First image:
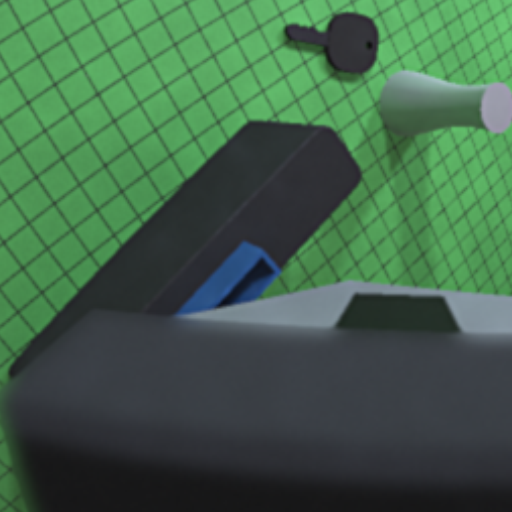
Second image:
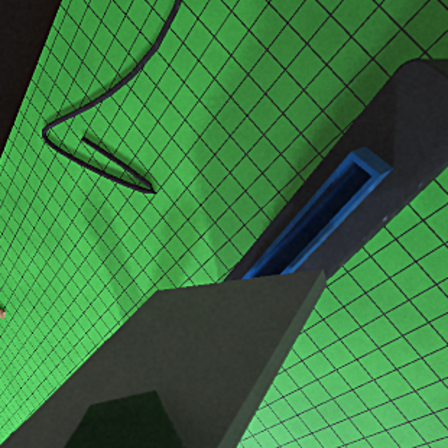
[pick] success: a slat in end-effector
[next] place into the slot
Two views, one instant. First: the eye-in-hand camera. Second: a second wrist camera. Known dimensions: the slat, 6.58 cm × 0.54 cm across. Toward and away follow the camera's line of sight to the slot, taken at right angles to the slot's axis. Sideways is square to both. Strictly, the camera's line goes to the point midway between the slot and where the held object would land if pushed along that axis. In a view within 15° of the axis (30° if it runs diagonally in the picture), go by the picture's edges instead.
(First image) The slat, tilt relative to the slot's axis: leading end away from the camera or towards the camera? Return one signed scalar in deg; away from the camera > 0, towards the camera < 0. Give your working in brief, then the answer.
Leading end at (259, 308)
30 mm back along its center line: (307, 320)
If it were straight, that would be at (313, 341)
The difference has a component of 15.5 px towards the camera
At about 3.02 px/mm, that's 15.5 / 3.02 = 5.1 mm
Its rear end leans asin(5.1 / 30) = 10° that way, so its leading end points away from the camera
So: 10

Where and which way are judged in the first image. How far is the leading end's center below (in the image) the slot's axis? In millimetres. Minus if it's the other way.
-20.7

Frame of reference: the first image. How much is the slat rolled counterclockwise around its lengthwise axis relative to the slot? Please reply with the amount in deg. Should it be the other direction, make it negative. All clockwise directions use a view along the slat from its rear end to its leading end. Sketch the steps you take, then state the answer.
Across its leading end, its midline runs from (258, 300) to (261, 317)
Matched to the slot, that would run from (253, 302) to (265, 314)
So it's rolled about 38° clockwise
So: -38

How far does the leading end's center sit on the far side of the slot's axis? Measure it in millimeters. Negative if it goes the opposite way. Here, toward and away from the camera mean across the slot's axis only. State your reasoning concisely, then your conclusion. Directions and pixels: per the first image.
The first image: leading end at (259, 308), slot at (194, 345)
The second image: leading end at (231, 287), slot at (285, 252)
Let g be the gap along the axis, d the offset away from the first image's camera, and s the offset downward in the first image
s ≈ -20.7 mm
In the first image it looks 7.3 mm out along the axis: 0.51 g + 0.86 d + 0.09 s = 7.3
In the second image it looks 0.2 mm across the axis (down is positive): -0.93 d - 0.37 s = 0.2
Solving: g = 4.4 mm, d = 8.0 mm
So: 8.0

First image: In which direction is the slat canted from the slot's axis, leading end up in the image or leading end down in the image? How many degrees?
Down, 6°

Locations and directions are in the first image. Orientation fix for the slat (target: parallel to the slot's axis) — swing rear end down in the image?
Yes
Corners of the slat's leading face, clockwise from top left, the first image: (154, 321), (349, 280), (351, 296), (157, 339)
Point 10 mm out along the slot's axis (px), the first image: (208, 357)
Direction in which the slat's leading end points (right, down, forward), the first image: [-0.57, 0.06, 0.82]
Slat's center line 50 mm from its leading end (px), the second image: (162, 371)
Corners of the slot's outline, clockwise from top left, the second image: (351, 159), (372, 176), (236, 320), (222, 307)
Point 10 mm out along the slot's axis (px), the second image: (272, 260)
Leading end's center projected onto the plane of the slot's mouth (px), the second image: (237, 283)
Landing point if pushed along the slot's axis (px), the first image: (252, 304)
